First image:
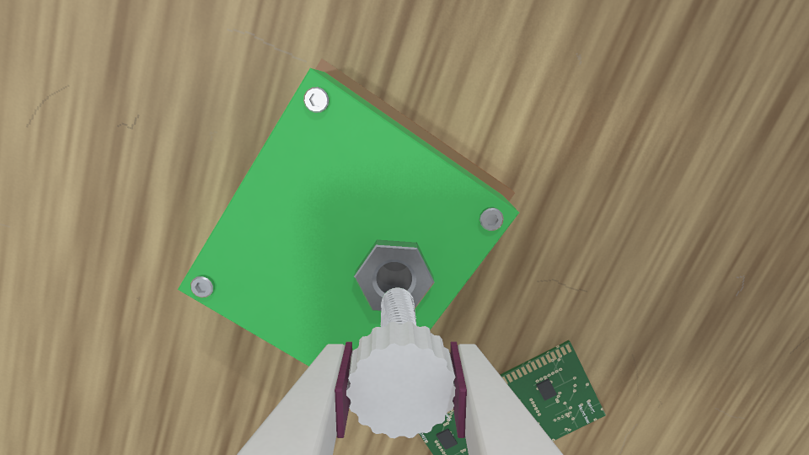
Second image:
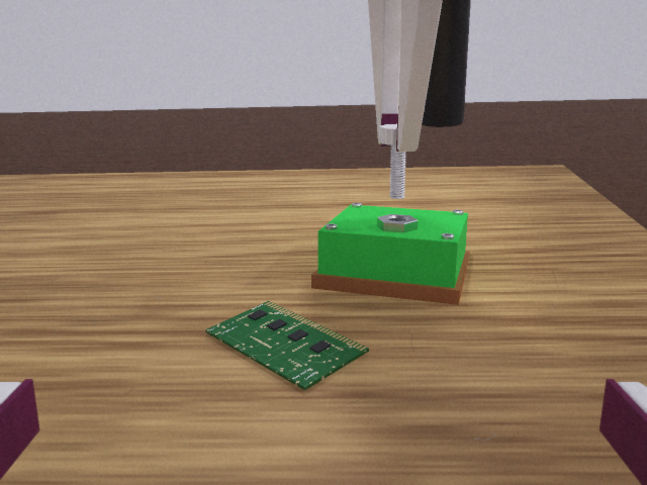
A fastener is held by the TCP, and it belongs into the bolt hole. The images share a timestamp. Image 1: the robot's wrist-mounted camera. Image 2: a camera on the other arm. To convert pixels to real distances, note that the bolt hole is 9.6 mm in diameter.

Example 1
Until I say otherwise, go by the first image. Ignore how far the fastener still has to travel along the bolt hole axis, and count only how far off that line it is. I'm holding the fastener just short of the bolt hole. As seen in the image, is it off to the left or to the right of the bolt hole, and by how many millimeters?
To the right, 1.1 mm
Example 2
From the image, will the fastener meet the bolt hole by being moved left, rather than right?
Yes
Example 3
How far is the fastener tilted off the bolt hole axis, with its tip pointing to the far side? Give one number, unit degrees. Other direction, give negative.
-1.5
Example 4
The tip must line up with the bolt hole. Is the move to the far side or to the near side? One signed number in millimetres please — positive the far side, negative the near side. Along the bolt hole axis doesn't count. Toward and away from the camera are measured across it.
-1.2
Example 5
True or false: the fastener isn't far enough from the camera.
False
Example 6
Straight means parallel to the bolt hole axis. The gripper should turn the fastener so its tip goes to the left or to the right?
So the tip goes to the right.
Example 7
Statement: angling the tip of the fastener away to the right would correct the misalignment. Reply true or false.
true
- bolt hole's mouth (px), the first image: [394, 280]
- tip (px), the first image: [397, 302]
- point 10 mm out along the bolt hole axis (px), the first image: [393, 295]
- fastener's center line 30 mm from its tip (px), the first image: [400, 371]
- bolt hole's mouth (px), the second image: [397, 218]
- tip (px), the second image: [397, 197]
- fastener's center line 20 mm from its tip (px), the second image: [398, 159]
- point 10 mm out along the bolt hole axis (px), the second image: [398, 199]
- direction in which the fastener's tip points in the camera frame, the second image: [0.01, 0.95, 0.32]
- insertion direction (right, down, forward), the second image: [0.00, 0.96, 0.28]
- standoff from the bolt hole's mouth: 11.4 mm
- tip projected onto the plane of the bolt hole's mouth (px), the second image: [396, 219]
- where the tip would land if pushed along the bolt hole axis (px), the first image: [398, 284]
